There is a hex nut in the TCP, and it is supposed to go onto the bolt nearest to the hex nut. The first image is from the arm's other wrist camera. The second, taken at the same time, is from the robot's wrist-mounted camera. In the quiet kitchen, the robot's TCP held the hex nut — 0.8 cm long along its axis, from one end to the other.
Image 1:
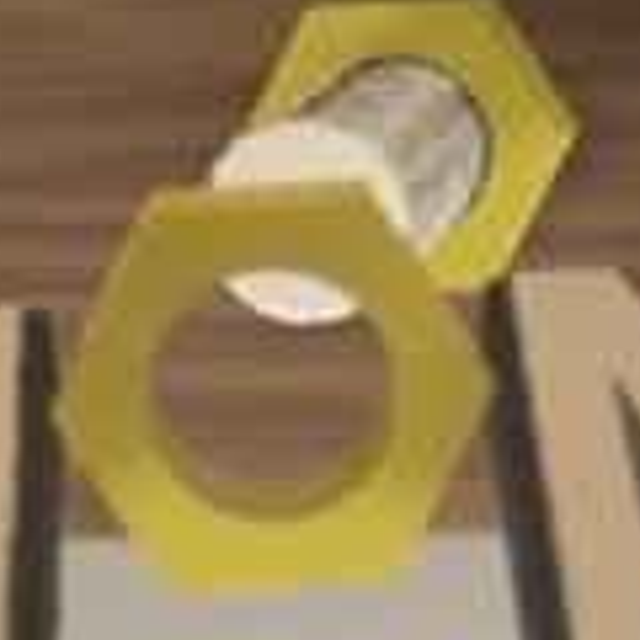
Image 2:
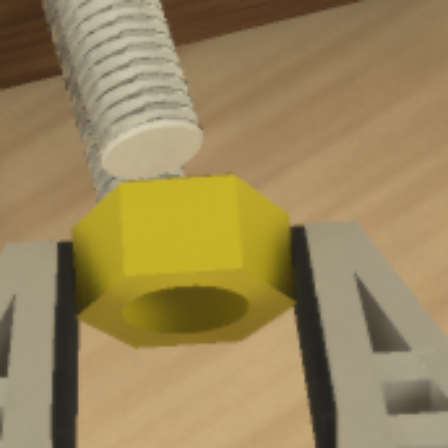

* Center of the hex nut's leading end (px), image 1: x=269, y=364
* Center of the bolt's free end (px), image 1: x=303, y=220
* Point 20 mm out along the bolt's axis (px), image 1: x=213, y=288
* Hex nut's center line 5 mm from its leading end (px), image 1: x=271, y=384
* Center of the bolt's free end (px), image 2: x=153, y=153
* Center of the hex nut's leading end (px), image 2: x=179, y=218
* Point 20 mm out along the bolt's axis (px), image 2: x=213, y=352
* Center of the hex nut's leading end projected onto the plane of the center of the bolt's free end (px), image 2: x=151, y=125
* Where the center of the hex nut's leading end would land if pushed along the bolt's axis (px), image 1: x=308, y=327
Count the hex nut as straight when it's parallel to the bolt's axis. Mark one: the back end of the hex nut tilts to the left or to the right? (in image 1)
right
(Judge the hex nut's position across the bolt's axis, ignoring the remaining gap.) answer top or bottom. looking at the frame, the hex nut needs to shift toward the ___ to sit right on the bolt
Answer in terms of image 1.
top
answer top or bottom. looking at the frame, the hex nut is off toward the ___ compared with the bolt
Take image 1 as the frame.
bottom
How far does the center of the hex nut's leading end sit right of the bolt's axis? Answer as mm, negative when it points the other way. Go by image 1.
0.2
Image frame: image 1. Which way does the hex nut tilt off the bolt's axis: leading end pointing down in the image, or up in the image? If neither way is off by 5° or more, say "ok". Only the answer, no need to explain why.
ok
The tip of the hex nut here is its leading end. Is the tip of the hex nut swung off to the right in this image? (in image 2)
Yes.
